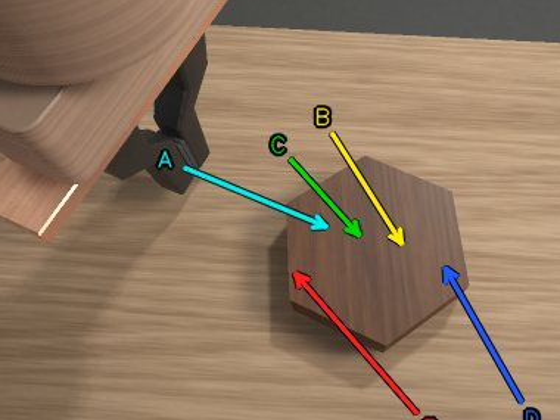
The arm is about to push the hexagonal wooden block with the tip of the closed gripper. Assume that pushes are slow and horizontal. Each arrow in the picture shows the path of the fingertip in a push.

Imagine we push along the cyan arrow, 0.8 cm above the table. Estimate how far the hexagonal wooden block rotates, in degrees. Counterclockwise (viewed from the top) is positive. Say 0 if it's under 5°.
0

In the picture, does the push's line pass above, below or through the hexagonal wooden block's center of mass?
Through it

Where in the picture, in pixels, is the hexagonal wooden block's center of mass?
[373, 250]
